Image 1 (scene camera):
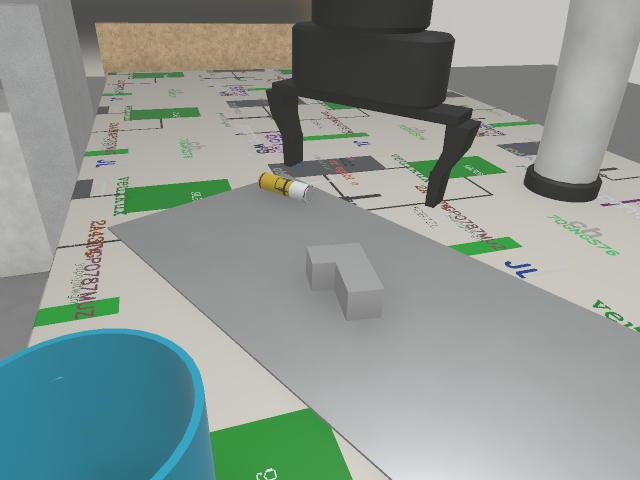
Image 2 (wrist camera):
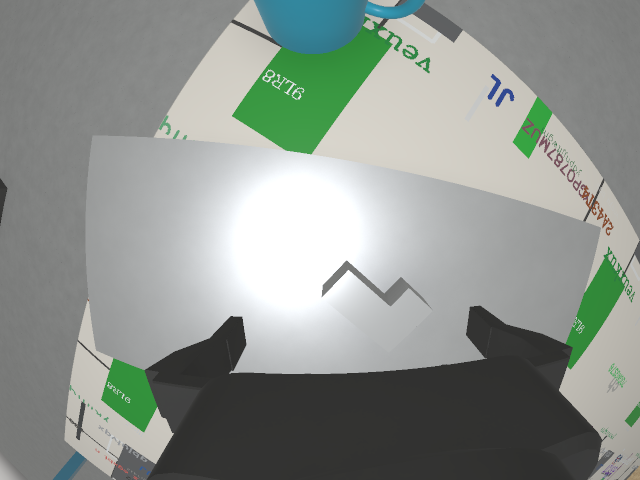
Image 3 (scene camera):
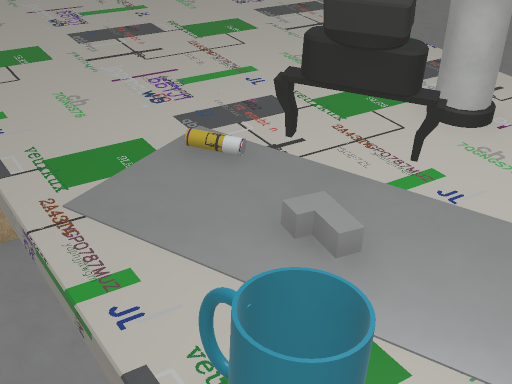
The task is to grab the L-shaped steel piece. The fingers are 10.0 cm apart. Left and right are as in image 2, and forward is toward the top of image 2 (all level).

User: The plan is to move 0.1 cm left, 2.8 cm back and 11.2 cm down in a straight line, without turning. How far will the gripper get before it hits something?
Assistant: About 9.1 cm
